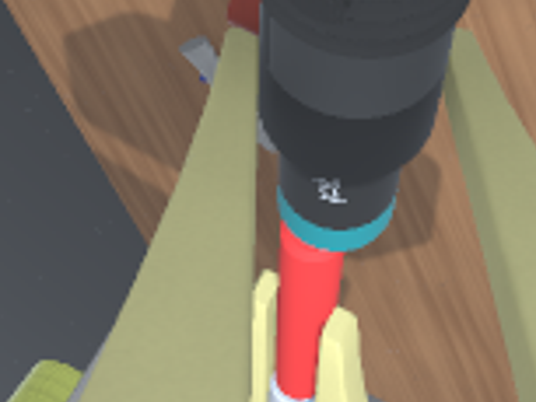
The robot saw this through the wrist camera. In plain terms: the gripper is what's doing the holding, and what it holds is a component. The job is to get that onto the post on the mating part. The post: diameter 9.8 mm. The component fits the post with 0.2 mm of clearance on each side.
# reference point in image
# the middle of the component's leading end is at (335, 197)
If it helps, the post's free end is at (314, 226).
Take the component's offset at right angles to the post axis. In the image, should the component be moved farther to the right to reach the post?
No
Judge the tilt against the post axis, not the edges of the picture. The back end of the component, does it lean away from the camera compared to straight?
Yes
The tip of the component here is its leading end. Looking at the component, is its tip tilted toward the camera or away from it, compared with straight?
toward
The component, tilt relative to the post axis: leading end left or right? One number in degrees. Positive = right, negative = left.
0
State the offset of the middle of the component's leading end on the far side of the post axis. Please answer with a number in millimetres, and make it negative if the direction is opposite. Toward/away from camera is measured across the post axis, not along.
-3.3
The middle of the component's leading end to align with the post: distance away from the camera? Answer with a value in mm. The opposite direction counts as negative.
3.3
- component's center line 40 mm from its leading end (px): (356, 29)
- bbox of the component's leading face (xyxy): [277, 145, 394, 252]
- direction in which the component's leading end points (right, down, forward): [-0.07, 0.66, 0.75]
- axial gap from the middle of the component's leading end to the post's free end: 19.3 mm
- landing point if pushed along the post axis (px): (329, 250)
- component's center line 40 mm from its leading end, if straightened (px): (353, 52)
